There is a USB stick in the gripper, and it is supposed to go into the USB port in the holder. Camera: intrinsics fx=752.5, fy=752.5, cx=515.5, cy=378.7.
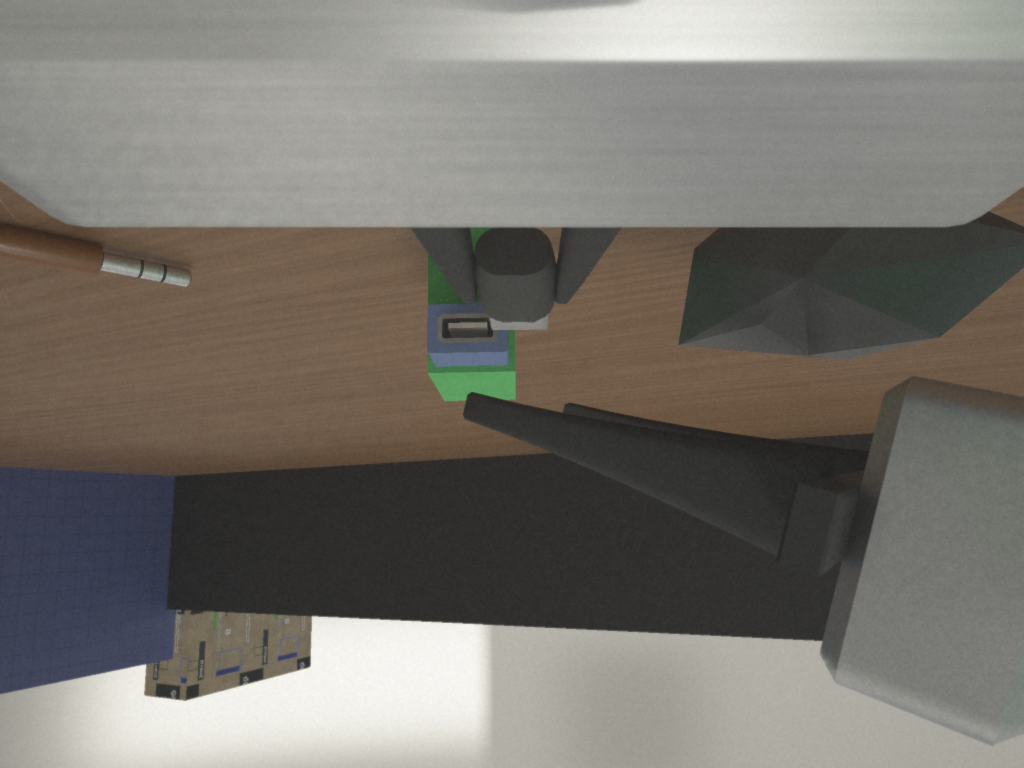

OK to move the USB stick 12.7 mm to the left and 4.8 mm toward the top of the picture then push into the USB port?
No. Swing the USB stick's rear end 2° to the right and 5° toward the bottom of the picture, pivoting on its tip. Then make that move, and slide it straight in.
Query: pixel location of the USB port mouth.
(467, 327)
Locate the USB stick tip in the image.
(519, 320)
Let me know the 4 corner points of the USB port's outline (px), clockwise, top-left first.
(442, 318), (492, 317), (493, 337), (442, 338)
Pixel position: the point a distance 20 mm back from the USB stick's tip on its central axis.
(516, 282)
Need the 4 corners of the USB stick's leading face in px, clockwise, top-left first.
(491, 310), (548, 309), (548, 329), (491, 330)
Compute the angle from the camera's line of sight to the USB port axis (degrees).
15
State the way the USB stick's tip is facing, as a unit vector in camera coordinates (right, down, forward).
[0.04, 0.28, 0.96]
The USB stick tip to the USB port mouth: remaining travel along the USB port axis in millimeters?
Hard to tell from nearly end-on: probably 17 to 36 mm. A look from the side would help.
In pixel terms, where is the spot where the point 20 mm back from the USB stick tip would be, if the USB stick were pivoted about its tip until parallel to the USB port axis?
(520, 292)
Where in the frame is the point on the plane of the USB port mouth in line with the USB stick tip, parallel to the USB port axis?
(519, 346)
